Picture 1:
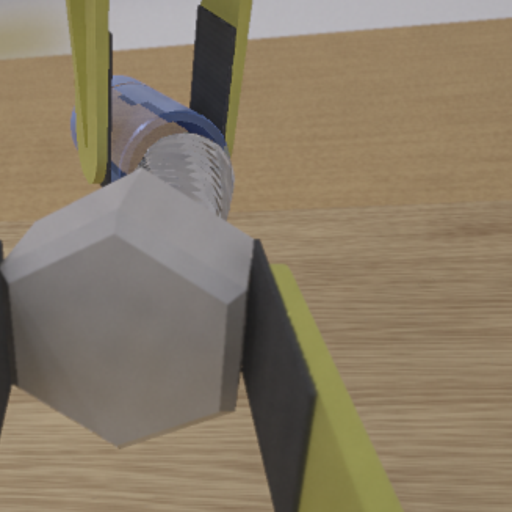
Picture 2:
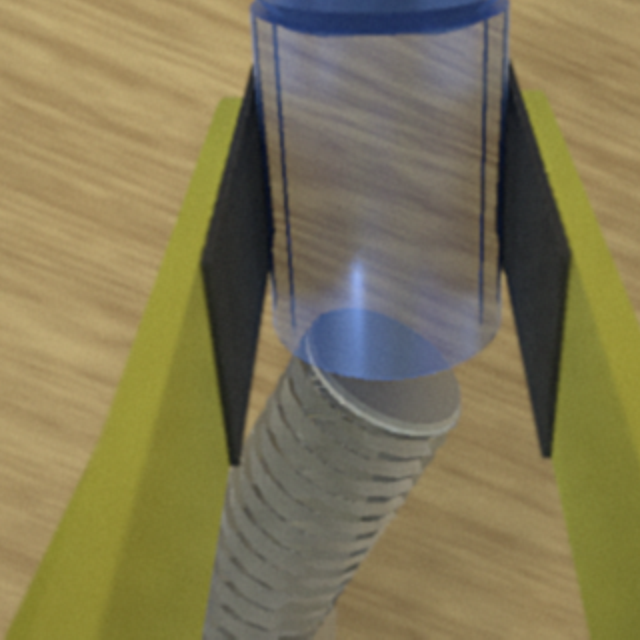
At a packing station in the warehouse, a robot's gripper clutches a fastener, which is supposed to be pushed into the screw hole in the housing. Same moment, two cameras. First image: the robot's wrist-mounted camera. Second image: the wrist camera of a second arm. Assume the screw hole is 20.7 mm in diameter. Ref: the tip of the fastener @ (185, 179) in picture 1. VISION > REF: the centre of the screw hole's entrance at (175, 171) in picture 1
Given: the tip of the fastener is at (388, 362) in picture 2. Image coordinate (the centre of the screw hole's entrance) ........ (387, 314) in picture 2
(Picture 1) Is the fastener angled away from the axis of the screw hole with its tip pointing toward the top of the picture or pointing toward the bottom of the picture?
Up
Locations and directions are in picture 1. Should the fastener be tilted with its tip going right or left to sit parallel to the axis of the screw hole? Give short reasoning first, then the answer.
Tip at (185, 179)
50 mm back along its center line: (138, 294)
If it were straight, that would be at (304, 274)
The difference has a component of 151.0 px left
At about 6.55 px/mm, that's 151.0 / 6.55 = 23.1 mm
Its tail end leans asin(23.1 / 50) = 28° that way, so its tip points right
So: Left
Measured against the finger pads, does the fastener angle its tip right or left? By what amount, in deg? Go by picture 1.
Right, 12°
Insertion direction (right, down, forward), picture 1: [-0.26, -0.44, 0.86]
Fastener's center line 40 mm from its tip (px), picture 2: (249, 592)
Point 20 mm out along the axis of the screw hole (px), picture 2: (390, 462)
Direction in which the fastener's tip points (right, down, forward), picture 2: [0.44, -0.81, -0.38]
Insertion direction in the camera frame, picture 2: [-0.02, -0.93, -0.37]
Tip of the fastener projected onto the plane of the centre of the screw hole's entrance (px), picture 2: (387, 314)
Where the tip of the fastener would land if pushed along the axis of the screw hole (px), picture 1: (175, 171)
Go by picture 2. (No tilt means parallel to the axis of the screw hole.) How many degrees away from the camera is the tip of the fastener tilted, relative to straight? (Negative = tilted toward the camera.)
-3°
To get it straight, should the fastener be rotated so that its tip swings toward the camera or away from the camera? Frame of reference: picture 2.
Away from the camera
